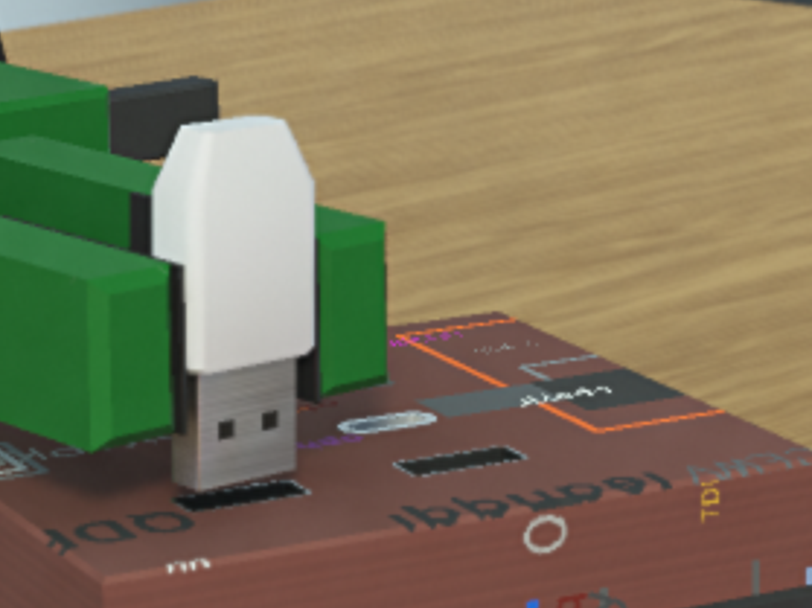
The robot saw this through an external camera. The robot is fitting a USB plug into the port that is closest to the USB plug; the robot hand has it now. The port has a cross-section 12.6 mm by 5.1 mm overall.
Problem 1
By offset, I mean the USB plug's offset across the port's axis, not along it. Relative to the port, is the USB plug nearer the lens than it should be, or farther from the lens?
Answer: Nearer
